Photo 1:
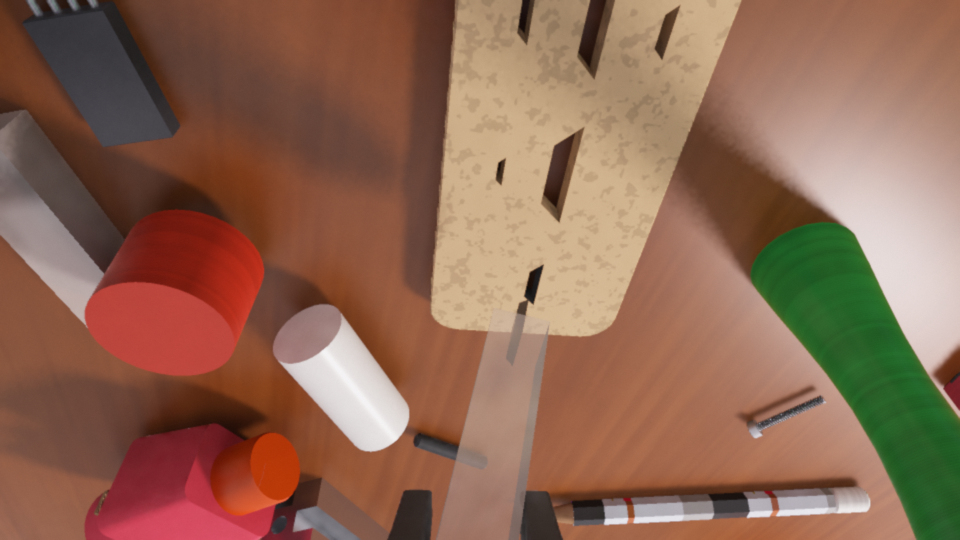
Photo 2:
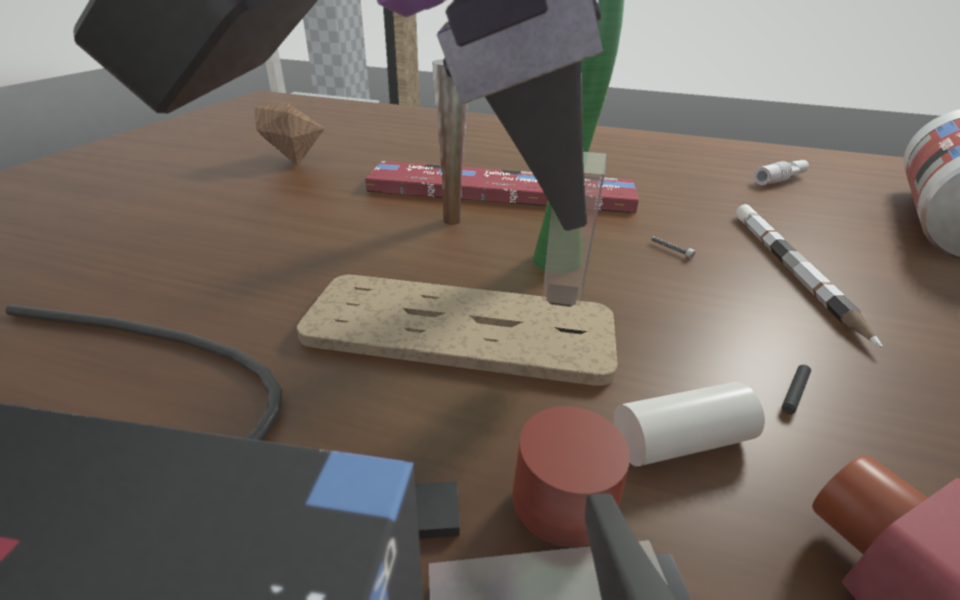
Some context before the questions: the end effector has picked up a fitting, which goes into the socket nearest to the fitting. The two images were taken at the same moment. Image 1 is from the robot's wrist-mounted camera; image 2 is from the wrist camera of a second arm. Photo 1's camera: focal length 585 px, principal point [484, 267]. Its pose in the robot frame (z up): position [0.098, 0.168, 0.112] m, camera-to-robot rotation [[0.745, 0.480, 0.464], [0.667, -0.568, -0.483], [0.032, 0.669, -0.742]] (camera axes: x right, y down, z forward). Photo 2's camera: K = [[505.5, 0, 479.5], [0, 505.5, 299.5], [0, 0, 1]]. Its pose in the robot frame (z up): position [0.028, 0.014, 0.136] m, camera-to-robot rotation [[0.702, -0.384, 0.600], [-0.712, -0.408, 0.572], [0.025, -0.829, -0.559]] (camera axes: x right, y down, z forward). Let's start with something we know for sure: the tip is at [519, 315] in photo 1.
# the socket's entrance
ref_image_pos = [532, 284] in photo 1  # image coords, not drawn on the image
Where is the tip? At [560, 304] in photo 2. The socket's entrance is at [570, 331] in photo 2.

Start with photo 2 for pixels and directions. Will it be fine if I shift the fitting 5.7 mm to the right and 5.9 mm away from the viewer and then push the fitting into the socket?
No. Tilt the fitting's tail end 12.6° away from the viewer, pivoting on its tip. Then make that move, and slide it straight in.
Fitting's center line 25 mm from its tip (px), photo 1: [501, 407]
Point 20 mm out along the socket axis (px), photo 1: [540, 346]
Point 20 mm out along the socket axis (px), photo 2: [577, 291]
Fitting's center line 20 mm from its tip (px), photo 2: [565, 267]
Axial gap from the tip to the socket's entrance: 16.6 mm
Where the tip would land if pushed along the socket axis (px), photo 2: [555, 337]
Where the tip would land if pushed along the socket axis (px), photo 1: [514, 265]
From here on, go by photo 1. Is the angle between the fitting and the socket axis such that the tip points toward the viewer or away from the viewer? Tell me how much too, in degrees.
3.4° away
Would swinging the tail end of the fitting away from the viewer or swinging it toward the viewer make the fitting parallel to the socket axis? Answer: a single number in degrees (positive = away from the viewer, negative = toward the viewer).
+3.4
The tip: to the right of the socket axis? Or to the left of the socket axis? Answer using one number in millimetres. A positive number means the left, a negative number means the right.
+3.9
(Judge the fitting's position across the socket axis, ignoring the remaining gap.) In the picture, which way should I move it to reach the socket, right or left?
right
